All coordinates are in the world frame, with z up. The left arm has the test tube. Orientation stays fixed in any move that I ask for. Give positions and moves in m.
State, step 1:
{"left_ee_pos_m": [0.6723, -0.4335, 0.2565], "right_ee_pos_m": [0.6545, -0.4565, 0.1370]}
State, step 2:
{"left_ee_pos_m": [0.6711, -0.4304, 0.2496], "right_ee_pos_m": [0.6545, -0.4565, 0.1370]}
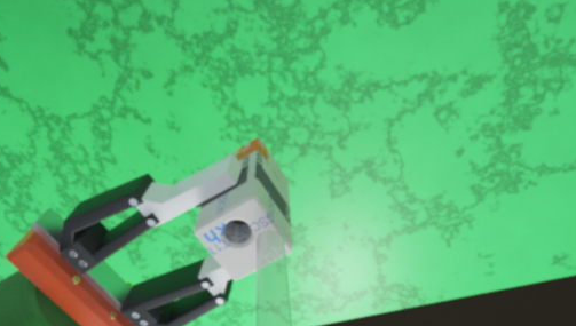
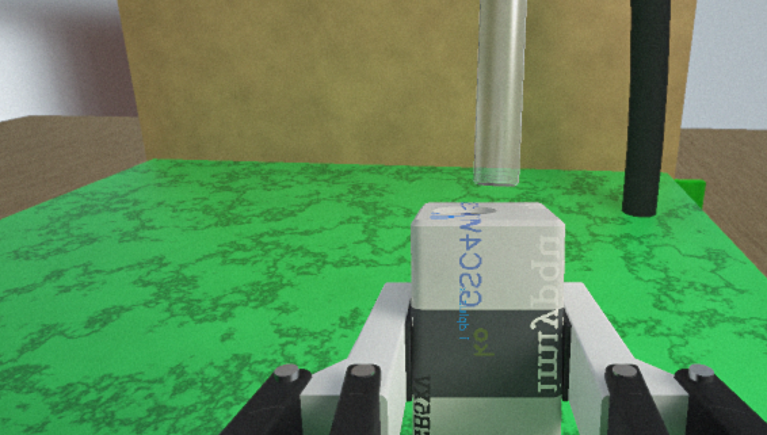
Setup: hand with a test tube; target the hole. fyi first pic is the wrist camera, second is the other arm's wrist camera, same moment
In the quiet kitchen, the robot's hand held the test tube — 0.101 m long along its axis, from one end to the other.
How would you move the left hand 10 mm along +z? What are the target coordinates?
[0.6711, -0.4304, 0.2596]
